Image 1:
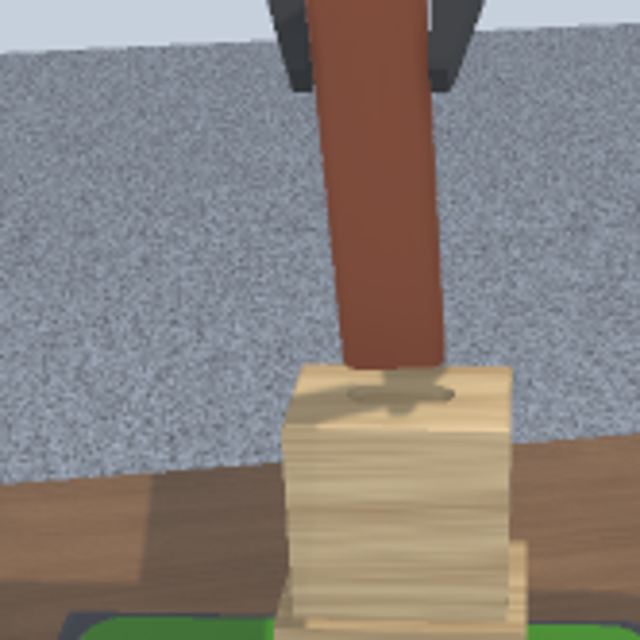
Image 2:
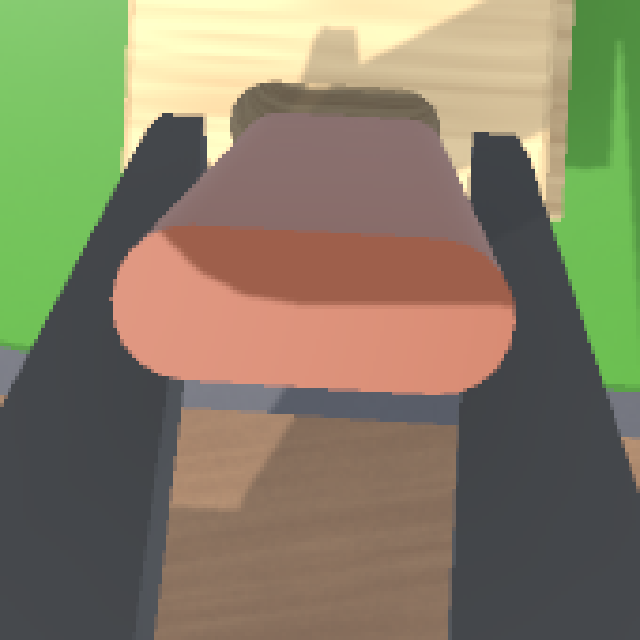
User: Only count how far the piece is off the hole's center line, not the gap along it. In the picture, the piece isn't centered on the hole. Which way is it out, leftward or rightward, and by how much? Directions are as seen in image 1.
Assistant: Leftward, 0.6 mm
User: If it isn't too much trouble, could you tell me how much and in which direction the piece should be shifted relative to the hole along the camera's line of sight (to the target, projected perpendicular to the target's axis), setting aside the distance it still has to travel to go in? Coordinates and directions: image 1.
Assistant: 0.6 mm toward the camera
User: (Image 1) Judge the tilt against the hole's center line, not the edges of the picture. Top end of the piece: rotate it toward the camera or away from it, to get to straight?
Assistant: Away
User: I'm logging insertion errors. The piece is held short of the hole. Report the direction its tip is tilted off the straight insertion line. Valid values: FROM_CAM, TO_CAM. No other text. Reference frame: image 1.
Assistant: FROM_CAM
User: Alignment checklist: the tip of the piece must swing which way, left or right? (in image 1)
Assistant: left
